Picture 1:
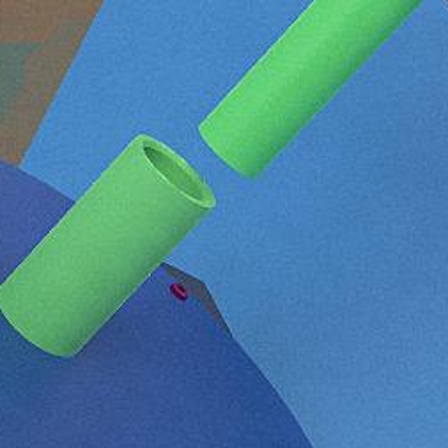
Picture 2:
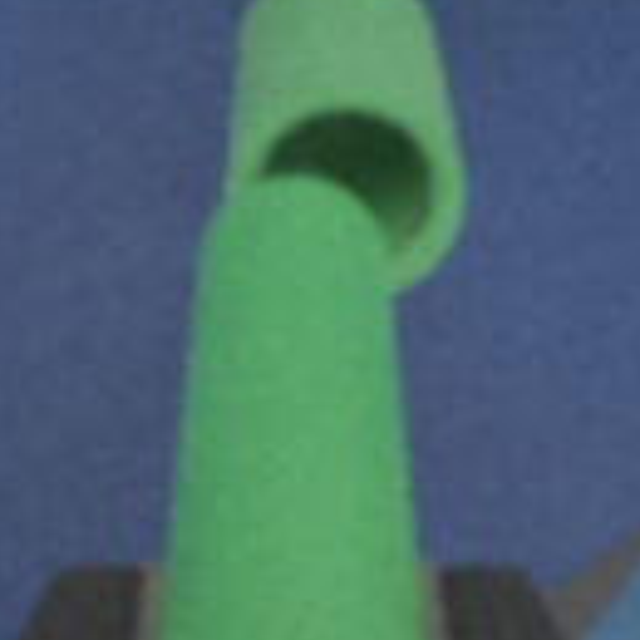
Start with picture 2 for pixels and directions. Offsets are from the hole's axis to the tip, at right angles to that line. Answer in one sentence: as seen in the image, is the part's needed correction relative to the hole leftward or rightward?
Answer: Its needed correction is rightward.

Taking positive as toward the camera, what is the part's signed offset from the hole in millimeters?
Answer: -1.8 mm
